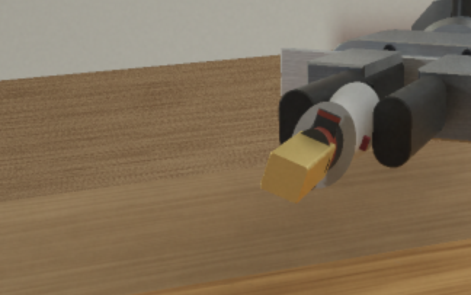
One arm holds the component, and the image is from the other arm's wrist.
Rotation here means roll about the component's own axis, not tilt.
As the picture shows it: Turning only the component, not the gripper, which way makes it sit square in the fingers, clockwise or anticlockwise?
anticlockwise
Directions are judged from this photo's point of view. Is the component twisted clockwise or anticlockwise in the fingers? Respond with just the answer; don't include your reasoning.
clockwise
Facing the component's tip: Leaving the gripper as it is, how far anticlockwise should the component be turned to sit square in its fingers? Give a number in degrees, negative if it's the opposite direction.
20
